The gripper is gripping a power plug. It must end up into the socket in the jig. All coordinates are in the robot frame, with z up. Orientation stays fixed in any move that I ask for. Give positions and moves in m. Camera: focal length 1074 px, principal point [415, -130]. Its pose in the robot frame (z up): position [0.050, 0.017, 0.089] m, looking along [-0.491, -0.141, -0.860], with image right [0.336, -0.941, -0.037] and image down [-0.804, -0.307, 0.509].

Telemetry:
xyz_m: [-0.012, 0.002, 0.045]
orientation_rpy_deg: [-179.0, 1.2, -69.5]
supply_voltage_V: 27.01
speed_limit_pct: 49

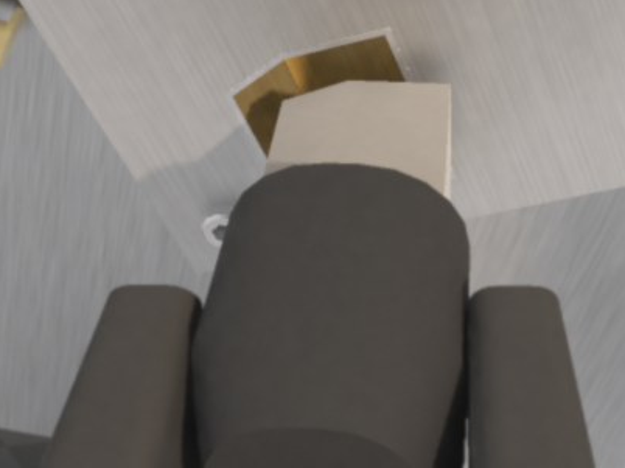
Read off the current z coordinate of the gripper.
0.045
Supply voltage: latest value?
27.01 V
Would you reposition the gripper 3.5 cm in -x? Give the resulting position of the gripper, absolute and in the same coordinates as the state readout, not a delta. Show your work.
Now at [-0.012, 0.002, 0.045]
Move by [-0.035, 0.000, 0.000]
x: -0.012 - 0.035 = -0.047
y: 0.002 + 0.000 = 0.002
z: 0.045 + 0.000 = 0.045
=> [-0.047, 0.002, 0.045]
